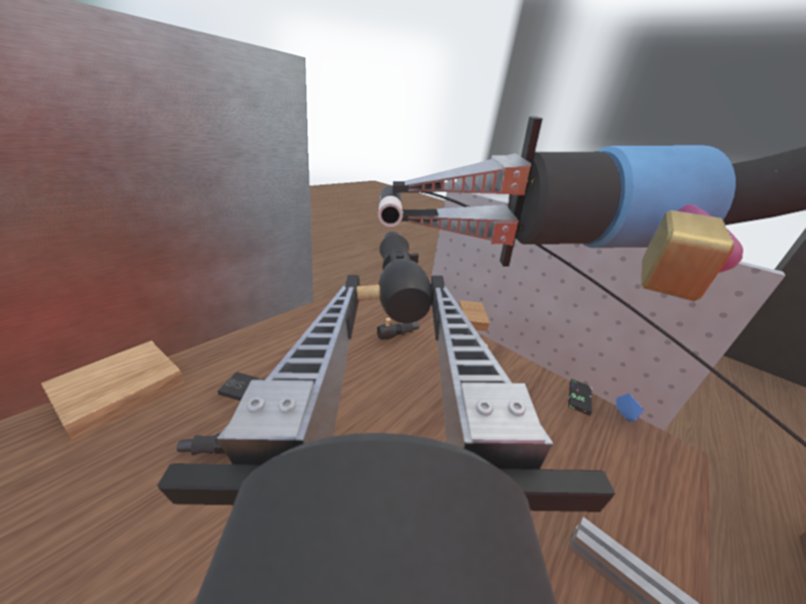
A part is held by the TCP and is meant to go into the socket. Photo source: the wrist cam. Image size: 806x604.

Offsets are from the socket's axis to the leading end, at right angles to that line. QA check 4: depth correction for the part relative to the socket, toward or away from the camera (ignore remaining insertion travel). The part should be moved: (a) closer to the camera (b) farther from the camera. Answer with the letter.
a
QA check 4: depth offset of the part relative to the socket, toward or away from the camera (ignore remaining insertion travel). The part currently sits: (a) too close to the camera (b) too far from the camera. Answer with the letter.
b
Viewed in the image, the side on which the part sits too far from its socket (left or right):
Right
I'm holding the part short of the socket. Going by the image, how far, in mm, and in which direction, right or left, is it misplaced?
1.1 mm, right
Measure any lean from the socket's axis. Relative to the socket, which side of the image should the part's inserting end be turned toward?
Right
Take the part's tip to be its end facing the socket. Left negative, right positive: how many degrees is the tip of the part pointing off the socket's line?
-7°
